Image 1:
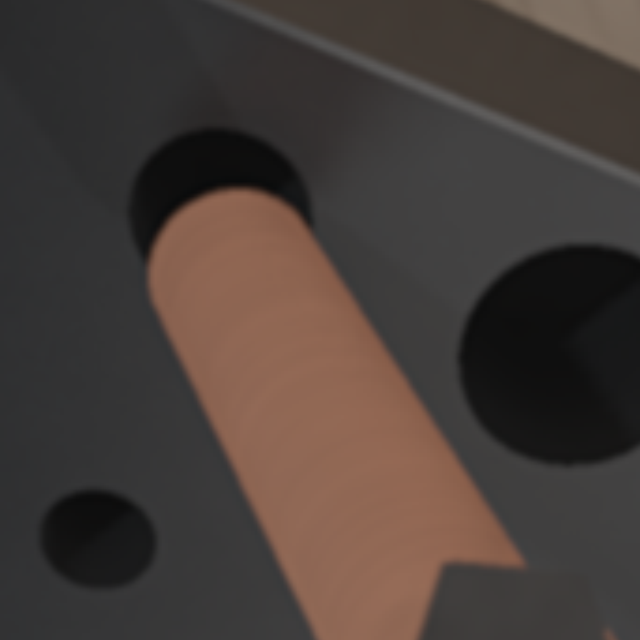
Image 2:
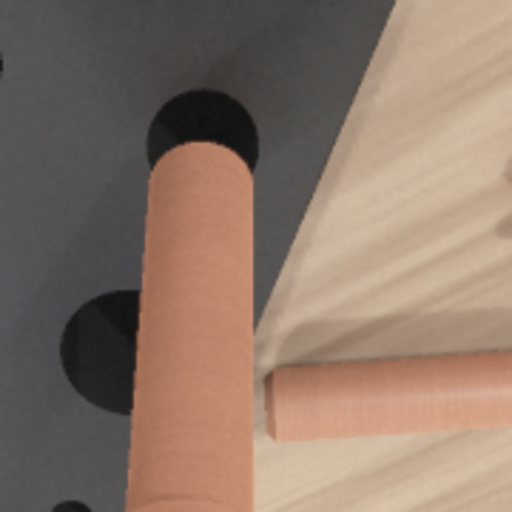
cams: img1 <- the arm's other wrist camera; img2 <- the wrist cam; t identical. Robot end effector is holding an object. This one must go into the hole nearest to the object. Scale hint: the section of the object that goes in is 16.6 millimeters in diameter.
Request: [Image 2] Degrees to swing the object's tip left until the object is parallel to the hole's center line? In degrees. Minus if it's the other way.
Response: 1
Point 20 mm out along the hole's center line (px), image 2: (202, 196)

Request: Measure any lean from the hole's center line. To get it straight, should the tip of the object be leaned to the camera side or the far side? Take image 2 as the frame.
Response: Lean it 15° to the far side.

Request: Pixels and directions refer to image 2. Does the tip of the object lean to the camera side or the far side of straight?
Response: It leans to the camera side, by 15°.
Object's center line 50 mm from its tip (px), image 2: (193, 411)
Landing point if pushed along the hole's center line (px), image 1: (231, 220)
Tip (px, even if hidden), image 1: (228, 264)
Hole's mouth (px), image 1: (221, 218)

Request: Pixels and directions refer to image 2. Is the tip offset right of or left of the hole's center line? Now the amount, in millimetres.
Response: 0 mm
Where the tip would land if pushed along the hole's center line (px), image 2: (201, 154)
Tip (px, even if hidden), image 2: (201, 180)
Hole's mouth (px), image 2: (202, 148)

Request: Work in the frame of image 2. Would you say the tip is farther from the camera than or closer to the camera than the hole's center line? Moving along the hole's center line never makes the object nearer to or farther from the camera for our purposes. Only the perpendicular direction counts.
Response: Farther

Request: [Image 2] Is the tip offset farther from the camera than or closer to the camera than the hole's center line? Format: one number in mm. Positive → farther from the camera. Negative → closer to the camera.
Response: 1
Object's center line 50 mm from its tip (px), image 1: (375, 523)

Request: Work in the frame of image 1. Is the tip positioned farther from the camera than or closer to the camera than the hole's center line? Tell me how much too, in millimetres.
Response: 0 mm

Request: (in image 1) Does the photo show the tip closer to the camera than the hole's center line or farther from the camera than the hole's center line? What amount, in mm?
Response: 0 mm
